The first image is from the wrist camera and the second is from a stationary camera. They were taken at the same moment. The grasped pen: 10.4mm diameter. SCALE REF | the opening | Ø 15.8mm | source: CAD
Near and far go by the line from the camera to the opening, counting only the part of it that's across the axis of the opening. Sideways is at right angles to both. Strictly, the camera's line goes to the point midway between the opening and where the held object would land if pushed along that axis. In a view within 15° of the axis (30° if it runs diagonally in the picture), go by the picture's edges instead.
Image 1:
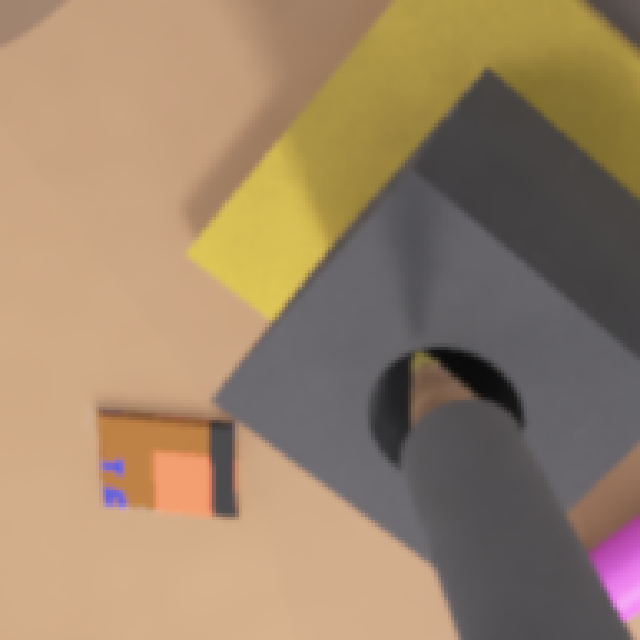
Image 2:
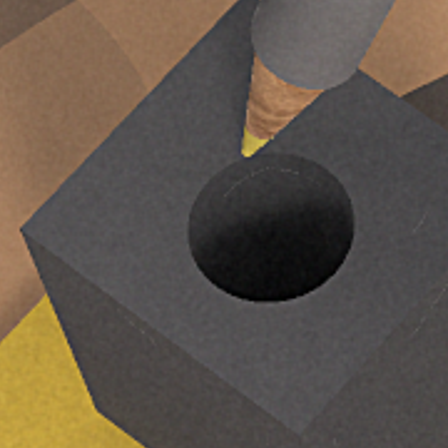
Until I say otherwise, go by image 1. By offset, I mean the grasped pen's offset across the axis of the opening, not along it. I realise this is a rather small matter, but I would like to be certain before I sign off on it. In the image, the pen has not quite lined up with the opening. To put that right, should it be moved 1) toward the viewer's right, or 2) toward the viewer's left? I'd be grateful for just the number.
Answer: 1
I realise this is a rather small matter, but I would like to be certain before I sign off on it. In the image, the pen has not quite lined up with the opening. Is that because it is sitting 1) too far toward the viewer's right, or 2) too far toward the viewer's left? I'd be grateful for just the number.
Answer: 2
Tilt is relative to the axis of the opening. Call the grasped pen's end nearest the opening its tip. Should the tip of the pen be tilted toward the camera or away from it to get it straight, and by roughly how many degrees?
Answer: Toward the camera, 10°
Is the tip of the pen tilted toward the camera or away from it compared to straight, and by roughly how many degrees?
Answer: Away from the camera, 10°
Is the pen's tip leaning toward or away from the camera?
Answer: It's leaning away from the camera.
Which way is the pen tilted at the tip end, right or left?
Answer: Left
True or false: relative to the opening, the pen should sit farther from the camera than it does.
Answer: True
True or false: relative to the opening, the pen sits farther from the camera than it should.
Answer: False
